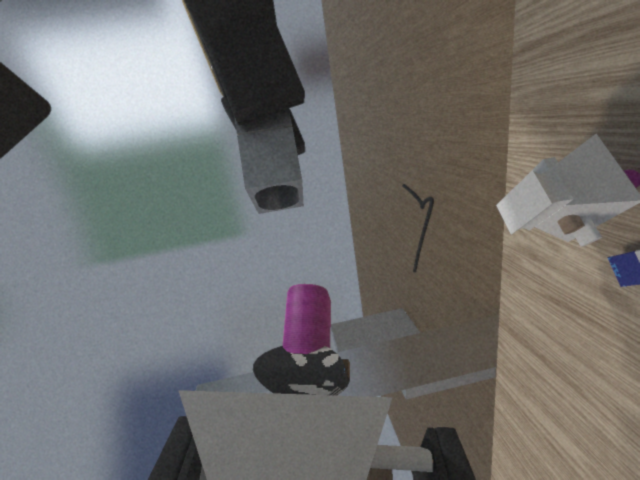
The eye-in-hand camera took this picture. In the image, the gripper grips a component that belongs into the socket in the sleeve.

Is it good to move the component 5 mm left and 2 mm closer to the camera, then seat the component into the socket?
Not yet. Tilt the component's rear end 13.2 degrees right and 16.5 degrees farther from the camera, pivoting on its leading end. Roll it 8.5 degrees clockwise, as seen from its rear end. Then make that move, and push it straight in.
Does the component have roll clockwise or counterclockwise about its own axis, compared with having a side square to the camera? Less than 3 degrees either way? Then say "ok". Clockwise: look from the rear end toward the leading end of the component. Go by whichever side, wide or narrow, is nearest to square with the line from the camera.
counterclockwise
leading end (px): (310, 294)
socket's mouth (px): (278, 198)
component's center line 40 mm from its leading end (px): (301, 452)
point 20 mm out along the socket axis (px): (288, 259)
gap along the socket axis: 31 mm
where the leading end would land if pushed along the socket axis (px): (292, 198)
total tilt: 21.1 degrees
